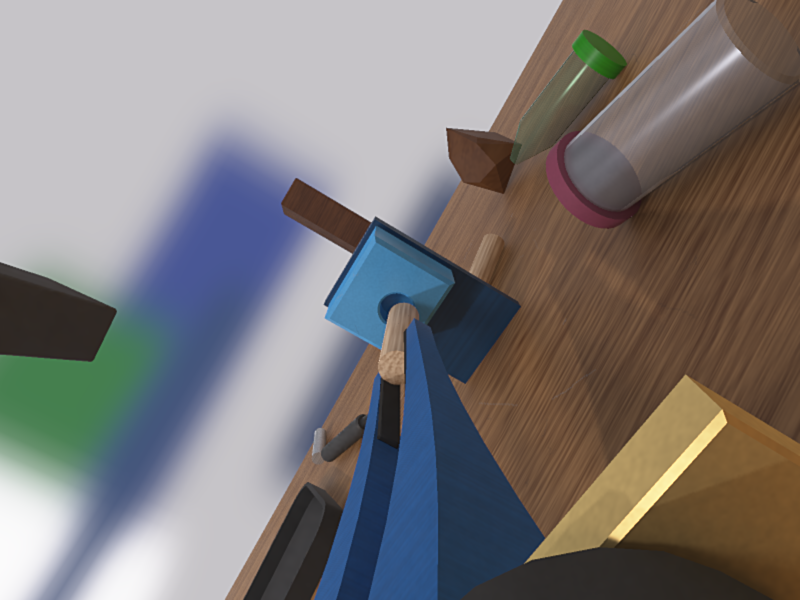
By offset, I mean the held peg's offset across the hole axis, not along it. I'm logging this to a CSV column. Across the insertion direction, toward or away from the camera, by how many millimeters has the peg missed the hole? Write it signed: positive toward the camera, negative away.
-1.5
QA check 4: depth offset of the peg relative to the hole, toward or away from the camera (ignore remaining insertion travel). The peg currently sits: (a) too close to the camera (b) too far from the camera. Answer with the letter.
b
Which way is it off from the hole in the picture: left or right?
Right
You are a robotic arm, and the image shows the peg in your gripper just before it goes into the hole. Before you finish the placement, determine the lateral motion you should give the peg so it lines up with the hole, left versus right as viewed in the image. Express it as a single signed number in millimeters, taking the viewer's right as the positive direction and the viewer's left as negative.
-2.5 mm
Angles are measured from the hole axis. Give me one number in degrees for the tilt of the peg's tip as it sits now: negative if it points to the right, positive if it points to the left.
-3°
